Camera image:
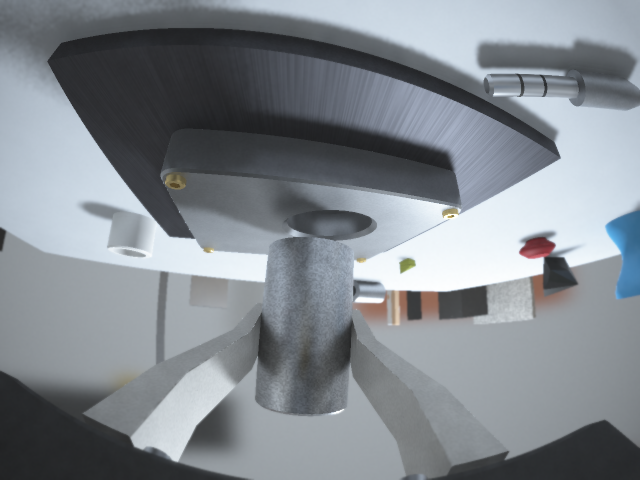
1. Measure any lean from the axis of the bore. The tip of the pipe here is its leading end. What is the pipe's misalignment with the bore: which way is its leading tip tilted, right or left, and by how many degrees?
Right, 3.2 degrees
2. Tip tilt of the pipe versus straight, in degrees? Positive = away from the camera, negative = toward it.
+4.3°
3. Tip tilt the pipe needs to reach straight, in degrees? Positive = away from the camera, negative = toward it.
-4.3°
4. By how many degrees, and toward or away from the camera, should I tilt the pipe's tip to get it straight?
4.3 degrees, toward the camera.
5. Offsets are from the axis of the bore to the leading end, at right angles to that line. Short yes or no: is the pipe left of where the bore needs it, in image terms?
Yes
